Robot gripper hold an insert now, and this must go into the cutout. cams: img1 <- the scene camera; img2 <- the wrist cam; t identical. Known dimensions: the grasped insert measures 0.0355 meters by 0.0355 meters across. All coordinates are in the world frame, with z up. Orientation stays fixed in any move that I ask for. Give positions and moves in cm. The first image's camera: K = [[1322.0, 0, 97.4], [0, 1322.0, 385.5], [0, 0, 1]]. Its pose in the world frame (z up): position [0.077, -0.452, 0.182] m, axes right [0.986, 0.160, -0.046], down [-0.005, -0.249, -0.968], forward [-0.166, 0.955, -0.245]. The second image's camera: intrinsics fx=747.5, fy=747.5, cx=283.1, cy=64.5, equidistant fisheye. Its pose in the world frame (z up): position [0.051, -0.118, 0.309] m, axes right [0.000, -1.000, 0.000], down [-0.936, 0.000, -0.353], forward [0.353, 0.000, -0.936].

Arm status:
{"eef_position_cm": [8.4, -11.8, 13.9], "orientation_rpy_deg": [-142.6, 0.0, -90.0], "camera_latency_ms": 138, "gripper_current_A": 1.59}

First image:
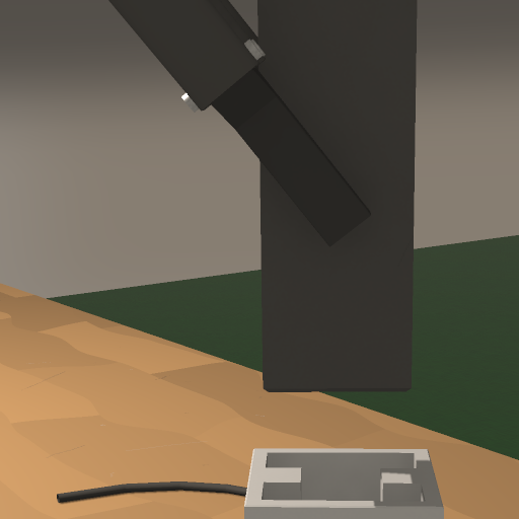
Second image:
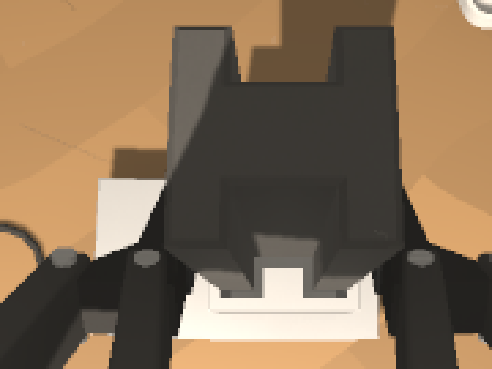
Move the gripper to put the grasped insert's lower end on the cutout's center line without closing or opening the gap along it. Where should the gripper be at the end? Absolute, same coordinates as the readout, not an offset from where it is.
[8.5, -11.8, 13.9]

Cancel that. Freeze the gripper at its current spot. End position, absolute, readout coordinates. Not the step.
[8.4, -11.8, 13.9]
